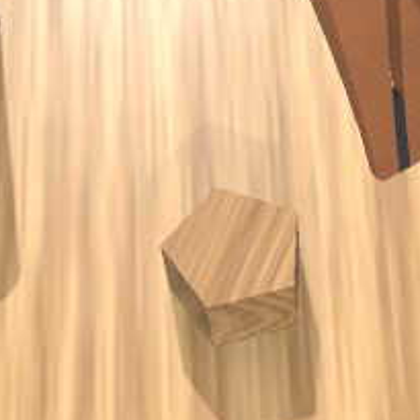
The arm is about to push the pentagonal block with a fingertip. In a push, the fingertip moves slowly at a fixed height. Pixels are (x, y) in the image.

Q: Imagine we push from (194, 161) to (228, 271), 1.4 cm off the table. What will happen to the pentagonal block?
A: It slides along with almost no turn.
